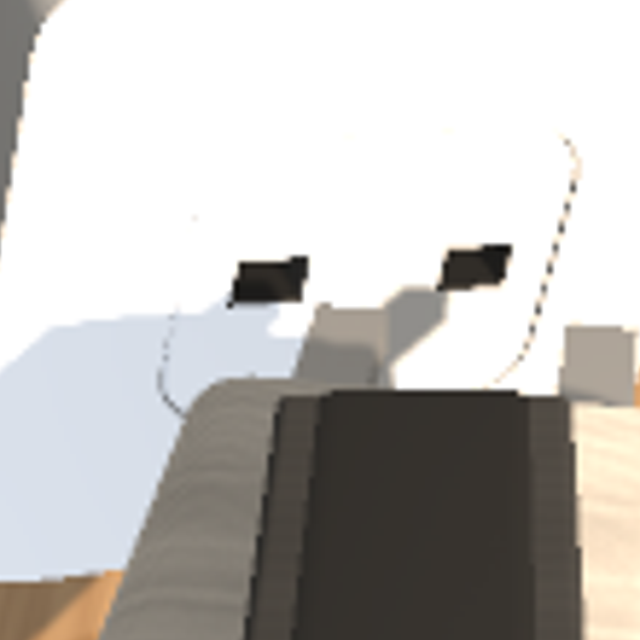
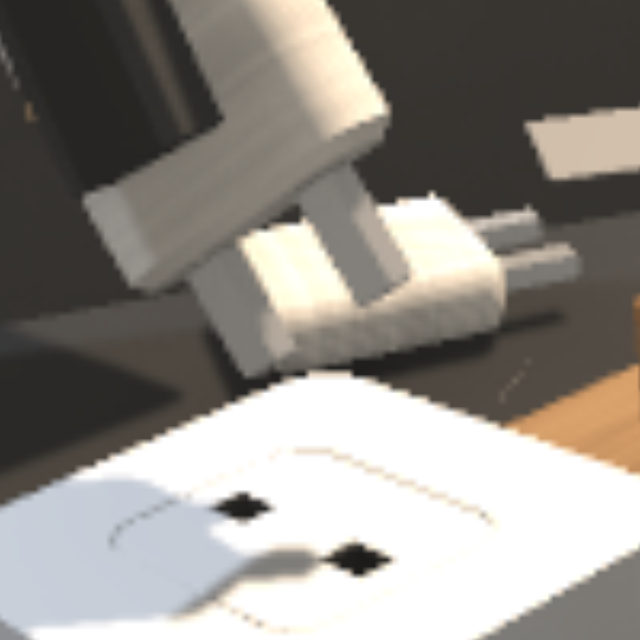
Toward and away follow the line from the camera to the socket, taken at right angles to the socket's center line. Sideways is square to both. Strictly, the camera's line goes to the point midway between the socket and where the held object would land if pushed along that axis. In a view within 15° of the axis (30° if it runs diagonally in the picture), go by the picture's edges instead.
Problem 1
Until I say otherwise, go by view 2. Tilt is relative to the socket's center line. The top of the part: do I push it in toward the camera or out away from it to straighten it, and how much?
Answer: In toward the camera, 24 degrees

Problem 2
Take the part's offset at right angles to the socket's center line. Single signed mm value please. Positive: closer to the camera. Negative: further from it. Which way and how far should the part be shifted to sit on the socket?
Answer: 6

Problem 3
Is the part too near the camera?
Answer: No

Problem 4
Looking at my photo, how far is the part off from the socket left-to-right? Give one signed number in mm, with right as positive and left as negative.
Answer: +7 mm

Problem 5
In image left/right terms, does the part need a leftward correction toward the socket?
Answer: Yes

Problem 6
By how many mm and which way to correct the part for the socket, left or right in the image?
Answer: 7 mm left

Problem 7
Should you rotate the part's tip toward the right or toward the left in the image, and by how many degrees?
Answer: Toward the left, 21°

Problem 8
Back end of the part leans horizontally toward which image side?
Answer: Left
